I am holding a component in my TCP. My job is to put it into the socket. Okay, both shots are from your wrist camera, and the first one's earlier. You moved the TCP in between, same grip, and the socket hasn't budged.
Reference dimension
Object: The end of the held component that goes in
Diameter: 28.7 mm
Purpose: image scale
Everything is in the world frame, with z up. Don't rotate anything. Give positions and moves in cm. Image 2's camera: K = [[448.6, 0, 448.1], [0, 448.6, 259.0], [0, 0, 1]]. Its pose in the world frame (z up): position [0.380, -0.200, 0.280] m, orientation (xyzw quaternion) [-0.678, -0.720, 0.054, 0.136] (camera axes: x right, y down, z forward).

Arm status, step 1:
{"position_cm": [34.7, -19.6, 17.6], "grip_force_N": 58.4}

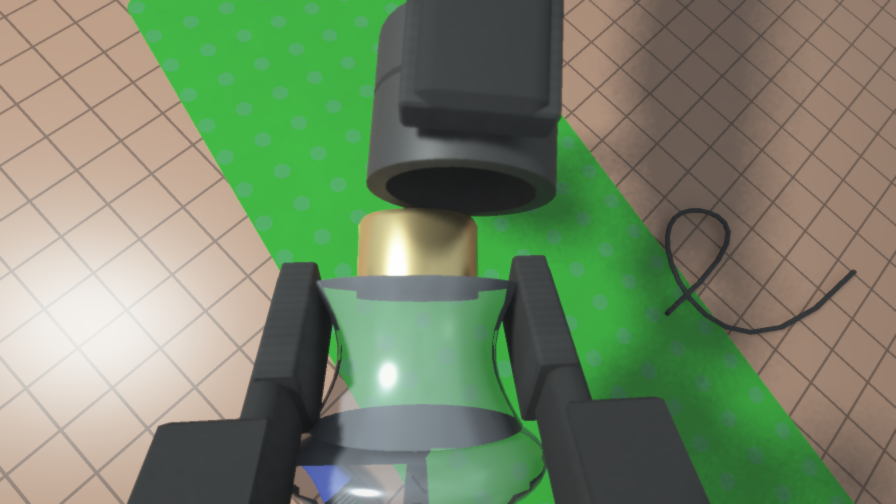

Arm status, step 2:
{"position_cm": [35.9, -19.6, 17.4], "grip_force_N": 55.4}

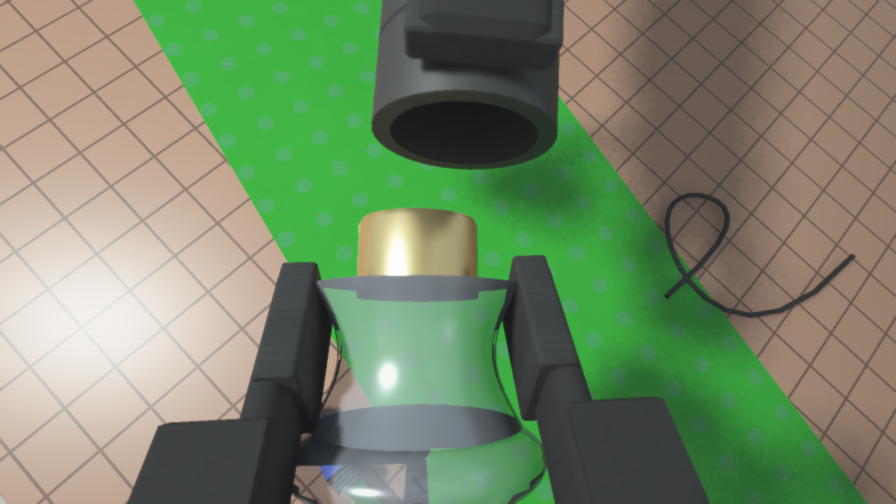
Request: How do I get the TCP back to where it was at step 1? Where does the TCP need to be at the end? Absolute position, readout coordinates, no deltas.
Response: [34.7, -19.6, 17.6]
